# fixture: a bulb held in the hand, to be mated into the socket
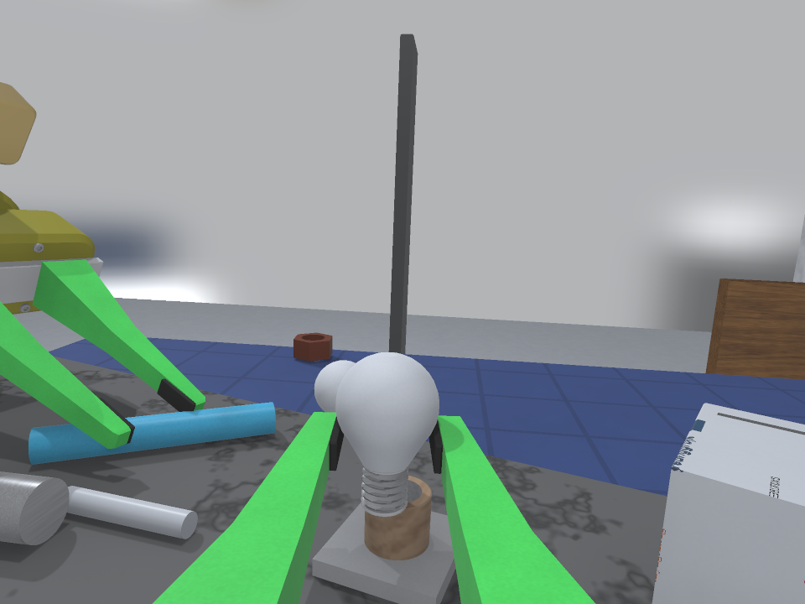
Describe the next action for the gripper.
Shift the bulb 4.3 mm right and 8.5 mm away from the camera. Then slide it straight in.
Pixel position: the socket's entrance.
[398, 490]
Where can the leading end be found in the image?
[384, 504]
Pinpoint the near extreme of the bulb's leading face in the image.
[383, 517]
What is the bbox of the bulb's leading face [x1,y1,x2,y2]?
[361, 492, 406, 517]
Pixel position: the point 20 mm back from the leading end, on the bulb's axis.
[386, 441]
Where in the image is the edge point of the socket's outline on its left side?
[375, 489]
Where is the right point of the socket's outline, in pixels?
[422, 491]
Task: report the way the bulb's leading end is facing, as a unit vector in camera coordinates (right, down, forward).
[-0.04, 0.98, 0.18]
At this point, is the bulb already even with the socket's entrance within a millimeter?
yes
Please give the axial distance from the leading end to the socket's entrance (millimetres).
0.2
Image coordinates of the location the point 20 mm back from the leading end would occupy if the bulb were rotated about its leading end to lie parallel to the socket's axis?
[386, 441]
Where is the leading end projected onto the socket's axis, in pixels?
[398, 489]
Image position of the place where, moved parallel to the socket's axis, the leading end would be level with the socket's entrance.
[384, 505]
